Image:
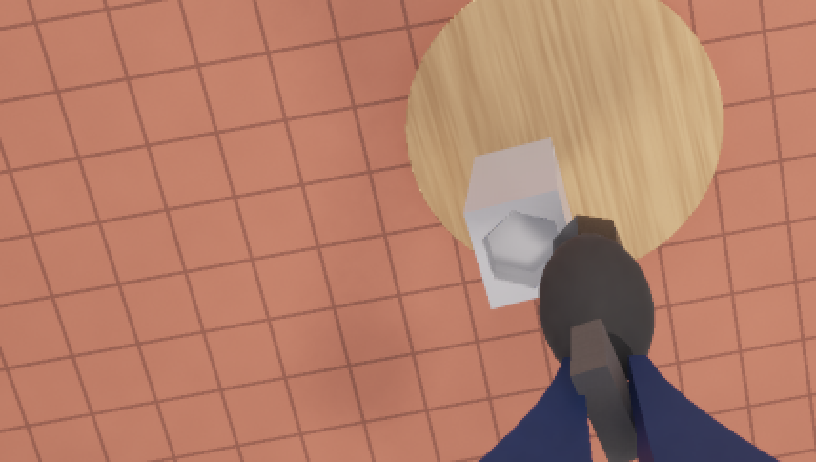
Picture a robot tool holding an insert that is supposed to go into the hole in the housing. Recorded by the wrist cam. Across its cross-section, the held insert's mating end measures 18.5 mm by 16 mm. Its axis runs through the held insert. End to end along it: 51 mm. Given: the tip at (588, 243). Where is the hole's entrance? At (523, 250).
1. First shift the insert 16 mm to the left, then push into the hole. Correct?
No. Tilt the insert's back end 2° to the right and 6° nearer to the camera, pivoting on its tip. Roll it 7° clockwise, as seen from its back end. Then make that move, and guide it straight in.
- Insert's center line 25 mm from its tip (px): (596, 313)
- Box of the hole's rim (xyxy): [484, 213, 563, 286]
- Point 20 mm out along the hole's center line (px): (524, 297)
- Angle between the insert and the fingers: 0°
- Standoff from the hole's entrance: 1 mm
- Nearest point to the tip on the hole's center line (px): (523, 252)
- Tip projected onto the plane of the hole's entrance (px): (588, 241)
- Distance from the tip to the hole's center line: 16 mm
